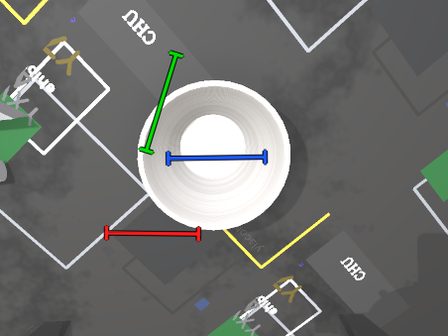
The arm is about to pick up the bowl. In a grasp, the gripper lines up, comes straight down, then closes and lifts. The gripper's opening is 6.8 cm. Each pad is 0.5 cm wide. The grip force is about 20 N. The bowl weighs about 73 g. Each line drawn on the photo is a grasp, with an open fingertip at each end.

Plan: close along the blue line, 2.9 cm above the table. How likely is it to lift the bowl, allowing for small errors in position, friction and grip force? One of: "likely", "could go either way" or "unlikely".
unlikely
